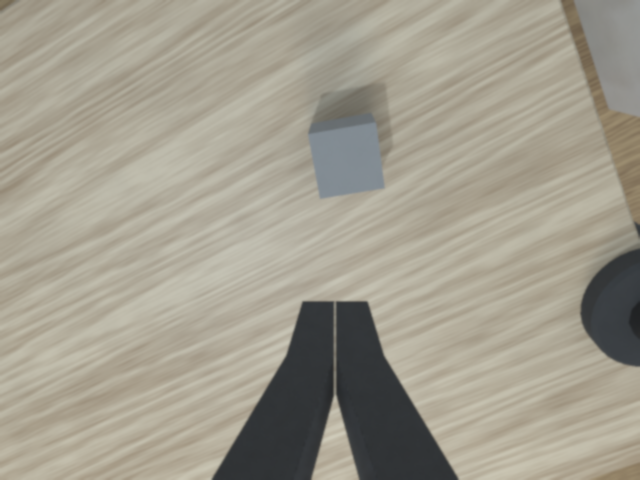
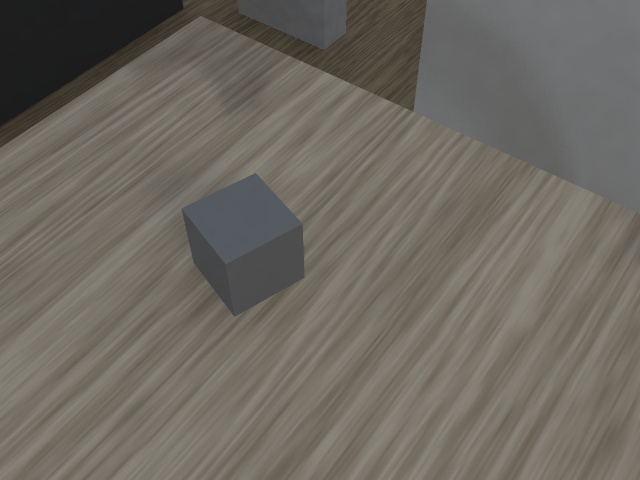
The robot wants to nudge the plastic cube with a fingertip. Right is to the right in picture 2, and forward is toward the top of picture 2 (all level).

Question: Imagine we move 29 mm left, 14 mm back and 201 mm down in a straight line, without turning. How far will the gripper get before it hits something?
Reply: All the way
